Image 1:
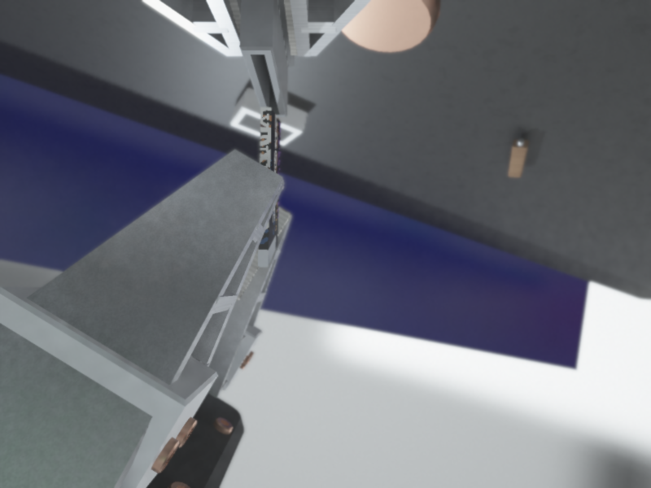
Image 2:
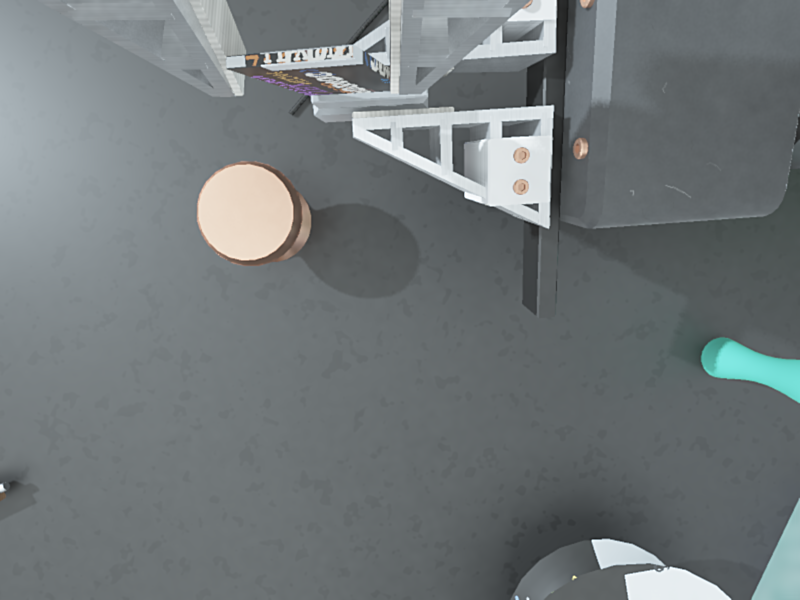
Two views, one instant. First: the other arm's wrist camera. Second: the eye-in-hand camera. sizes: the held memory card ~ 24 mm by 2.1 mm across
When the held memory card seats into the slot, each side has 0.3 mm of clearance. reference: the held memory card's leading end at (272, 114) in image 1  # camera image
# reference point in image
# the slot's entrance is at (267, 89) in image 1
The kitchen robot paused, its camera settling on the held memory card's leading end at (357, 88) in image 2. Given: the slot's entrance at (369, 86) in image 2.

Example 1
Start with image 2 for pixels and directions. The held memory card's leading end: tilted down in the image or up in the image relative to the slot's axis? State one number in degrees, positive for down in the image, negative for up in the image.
1
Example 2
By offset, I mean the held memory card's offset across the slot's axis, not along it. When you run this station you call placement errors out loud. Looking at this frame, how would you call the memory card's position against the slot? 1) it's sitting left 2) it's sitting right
1
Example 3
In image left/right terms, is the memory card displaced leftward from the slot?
Yes
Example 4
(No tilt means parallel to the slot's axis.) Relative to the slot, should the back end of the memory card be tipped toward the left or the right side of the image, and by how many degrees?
Toward the right side, 19 degrees
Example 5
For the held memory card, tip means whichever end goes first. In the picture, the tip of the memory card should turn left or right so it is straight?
left
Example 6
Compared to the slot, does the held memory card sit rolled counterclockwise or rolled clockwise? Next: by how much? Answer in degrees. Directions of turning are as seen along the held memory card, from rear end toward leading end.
2° clockwise
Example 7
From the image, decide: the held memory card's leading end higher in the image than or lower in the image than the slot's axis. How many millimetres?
1.0 mm lower
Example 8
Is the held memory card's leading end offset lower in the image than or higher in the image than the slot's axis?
lower
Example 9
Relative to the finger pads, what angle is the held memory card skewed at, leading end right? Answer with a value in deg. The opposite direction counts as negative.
18
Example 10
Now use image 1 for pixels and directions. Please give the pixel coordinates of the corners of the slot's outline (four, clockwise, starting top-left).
(250, 54), (264, 54), (279, 114), (269, 114)
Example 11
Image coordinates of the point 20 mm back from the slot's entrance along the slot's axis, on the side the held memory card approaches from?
(264, 177)
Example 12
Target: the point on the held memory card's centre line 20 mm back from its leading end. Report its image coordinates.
(270, 204)
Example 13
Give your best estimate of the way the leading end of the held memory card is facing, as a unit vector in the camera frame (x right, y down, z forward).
[0.05, -0.98, -0.19]
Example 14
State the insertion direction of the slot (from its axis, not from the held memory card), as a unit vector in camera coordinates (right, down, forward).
[0.01, -0.99, 0.14]
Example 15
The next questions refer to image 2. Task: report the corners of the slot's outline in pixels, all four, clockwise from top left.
(316, 83), (420, 77), (420, 89), (318, 95)
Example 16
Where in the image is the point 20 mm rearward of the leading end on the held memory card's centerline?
(318, 71)
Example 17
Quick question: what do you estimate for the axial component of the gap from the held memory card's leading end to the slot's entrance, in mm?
4.7
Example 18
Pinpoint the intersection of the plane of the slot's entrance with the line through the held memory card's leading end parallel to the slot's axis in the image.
(358, 90)
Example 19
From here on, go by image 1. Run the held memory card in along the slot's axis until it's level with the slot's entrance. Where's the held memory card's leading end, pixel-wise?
(272, 95)
